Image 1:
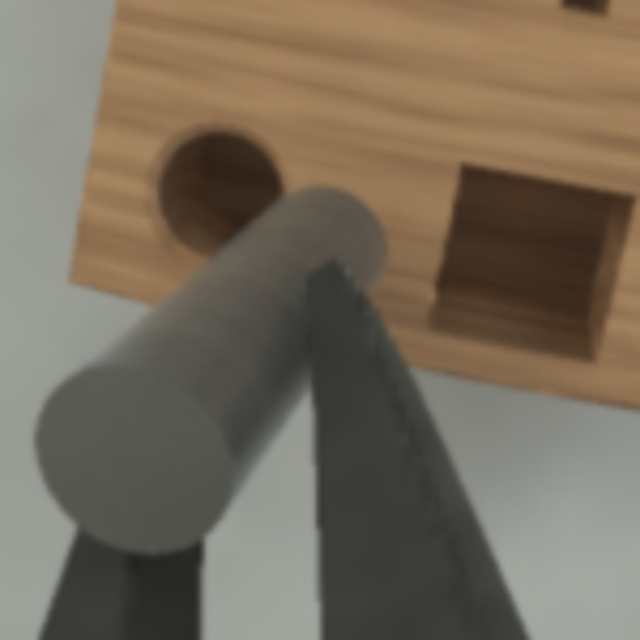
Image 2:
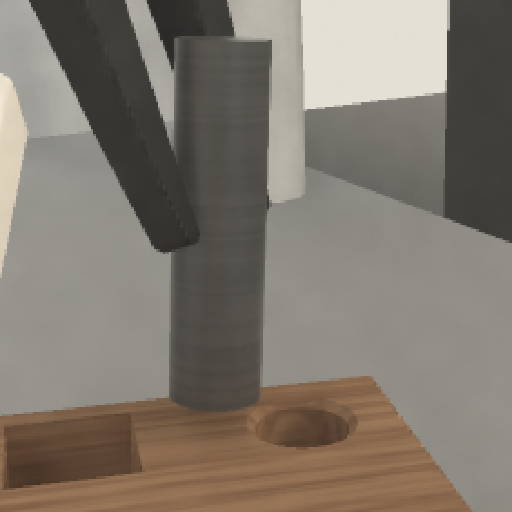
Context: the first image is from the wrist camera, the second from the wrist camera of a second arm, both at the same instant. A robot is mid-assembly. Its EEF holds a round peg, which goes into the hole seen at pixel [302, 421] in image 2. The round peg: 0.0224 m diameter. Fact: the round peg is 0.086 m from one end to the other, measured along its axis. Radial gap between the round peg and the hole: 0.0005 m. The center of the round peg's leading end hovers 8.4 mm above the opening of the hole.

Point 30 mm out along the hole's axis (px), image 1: [170, 232]
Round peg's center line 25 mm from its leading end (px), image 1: [283, 294]
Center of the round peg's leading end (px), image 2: [215, 394]
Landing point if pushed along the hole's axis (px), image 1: [330, 239]
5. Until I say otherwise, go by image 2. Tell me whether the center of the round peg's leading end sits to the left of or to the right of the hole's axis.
Left
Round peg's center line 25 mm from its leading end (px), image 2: [217, 294]
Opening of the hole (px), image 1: [217, 198]
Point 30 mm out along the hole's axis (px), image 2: [301, 306]
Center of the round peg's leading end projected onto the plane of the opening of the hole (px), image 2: [216, 426]
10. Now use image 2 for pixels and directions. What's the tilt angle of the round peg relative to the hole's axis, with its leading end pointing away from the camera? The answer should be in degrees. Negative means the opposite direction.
-4
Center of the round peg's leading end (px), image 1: [322, 250]
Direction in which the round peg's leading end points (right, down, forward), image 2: [-0.03, 0.99, 0.16]
